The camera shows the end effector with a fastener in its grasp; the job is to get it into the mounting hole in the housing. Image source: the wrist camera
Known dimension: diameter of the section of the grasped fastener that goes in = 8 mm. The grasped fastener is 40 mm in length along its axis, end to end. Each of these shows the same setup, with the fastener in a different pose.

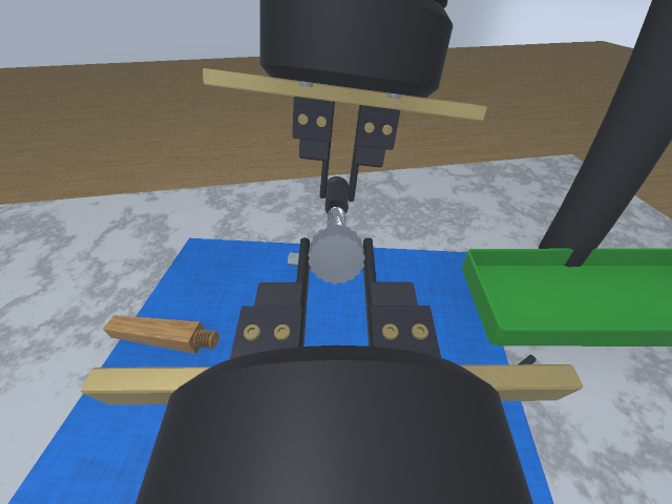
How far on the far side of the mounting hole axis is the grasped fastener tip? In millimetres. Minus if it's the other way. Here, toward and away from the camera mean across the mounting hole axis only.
0.0
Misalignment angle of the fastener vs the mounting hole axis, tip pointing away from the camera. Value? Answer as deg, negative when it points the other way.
0
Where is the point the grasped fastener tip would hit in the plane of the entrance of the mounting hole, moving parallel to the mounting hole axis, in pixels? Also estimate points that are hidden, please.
(336, 207)
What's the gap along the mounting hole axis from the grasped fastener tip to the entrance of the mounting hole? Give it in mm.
9.3 mm

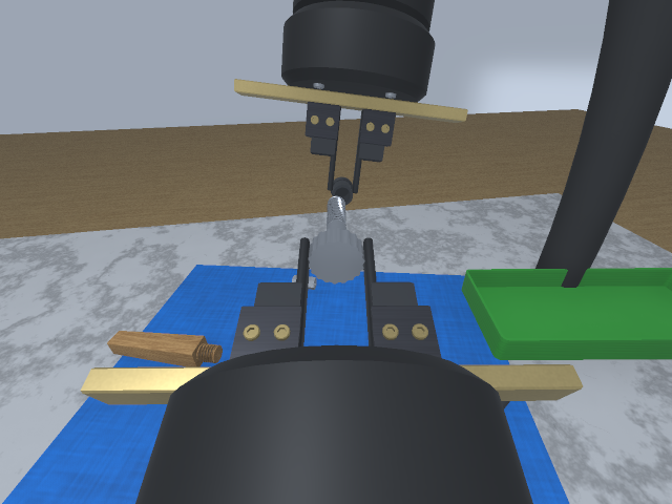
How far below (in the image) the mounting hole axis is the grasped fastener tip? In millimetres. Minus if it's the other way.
-1.3
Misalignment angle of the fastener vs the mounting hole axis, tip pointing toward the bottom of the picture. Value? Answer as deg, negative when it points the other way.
-20
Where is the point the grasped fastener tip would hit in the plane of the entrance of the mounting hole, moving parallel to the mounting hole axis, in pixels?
(336, 193)
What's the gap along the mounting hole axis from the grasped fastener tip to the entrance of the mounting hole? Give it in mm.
Unclear from nearly end-on: about 18 to 36 mm. A look from the side would settle it.

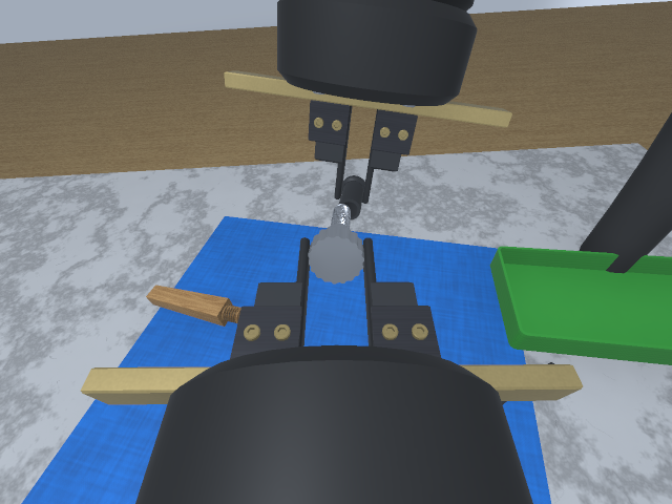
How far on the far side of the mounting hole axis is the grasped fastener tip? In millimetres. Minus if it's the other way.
-3.6
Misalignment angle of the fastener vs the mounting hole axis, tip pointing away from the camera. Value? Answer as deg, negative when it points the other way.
3
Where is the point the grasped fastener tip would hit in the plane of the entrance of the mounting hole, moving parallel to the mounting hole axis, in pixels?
(344, 201)
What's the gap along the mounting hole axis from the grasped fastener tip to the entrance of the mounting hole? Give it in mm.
10.8 mm

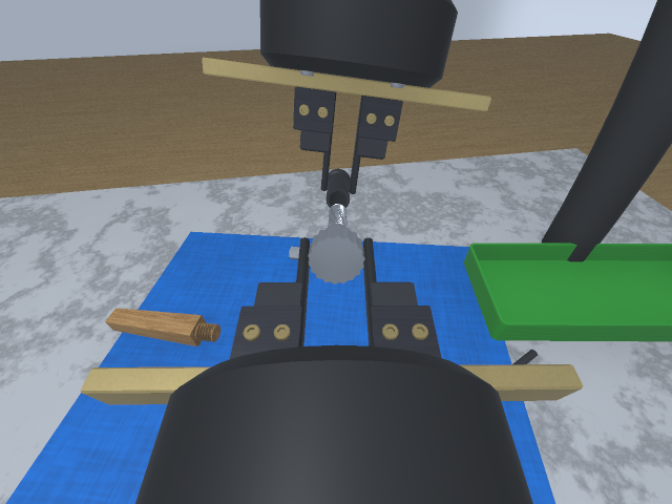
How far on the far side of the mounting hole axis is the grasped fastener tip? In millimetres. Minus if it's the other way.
1.9
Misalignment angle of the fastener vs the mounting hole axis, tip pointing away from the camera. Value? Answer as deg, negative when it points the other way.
-2
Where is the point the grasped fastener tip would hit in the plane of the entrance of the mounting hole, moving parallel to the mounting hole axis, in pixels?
(338, 203)
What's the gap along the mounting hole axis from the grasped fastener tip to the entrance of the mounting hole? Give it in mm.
9.6 mm

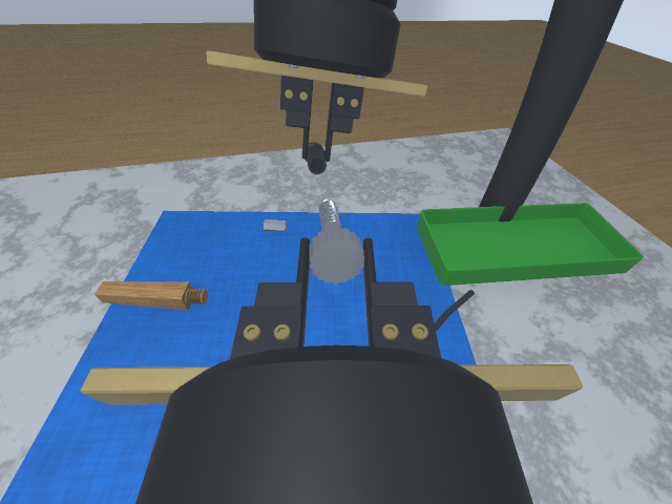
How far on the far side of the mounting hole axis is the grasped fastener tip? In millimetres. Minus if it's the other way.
-0.1
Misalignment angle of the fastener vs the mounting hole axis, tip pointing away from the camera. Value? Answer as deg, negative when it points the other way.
-3
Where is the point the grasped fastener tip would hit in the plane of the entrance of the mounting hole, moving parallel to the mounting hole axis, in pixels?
(317, 165)
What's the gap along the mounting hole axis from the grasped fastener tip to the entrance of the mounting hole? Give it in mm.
60.0 mm

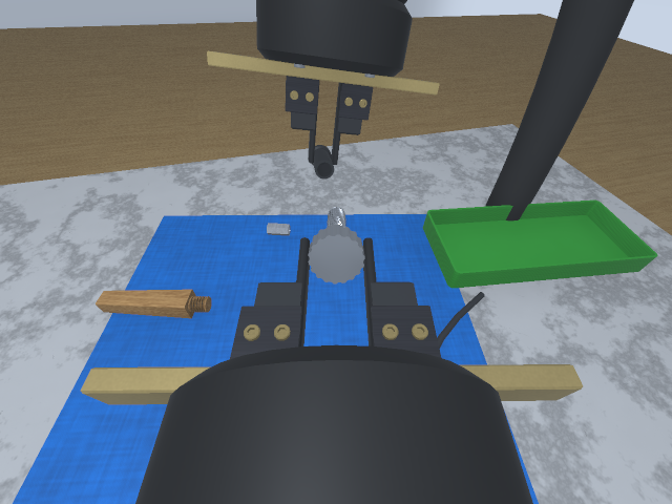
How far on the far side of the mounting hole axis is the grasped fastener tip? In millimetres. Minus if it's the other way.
4.2
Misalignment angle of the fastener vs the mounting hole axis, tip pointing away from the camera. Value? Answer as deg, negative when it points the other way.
6
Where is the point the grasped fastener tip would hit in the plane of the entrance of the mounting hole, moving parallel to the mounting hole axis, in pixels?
(324, 176)
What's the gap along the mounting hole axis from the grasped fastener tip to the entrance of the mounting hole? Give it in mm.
50.1 mm

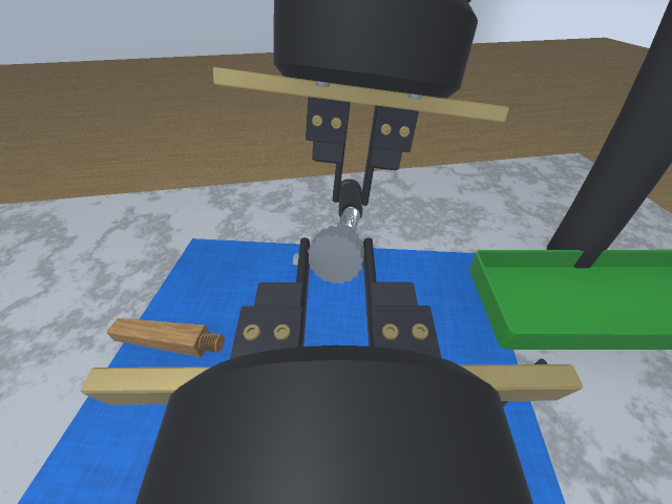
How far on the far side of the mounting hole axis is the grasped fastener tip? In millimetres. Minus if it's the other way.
-0.1
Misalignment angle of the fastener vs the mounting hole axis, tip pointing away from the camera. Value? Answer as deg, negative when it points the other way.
1
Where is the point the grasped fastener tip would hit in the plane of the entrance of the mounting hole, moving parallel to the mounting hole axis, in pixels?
(351, 211)
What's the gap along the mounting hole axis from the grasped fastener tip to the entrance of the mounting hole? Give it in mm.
3.8 mm

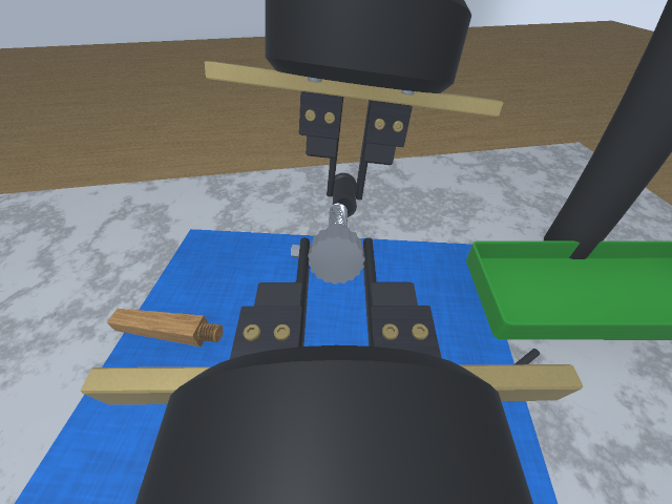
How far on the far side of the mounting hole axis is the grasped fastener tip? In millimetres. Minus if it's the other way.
-0.3
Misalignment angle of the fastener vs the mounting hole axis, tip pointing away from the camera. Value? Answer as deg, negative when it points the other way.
-1
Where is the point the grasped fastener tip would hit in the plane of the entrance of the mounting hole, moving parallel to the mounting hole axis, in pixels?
(338, 206)
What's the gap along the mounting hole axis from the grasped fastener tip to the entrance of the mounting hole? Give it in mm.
5.2 mm
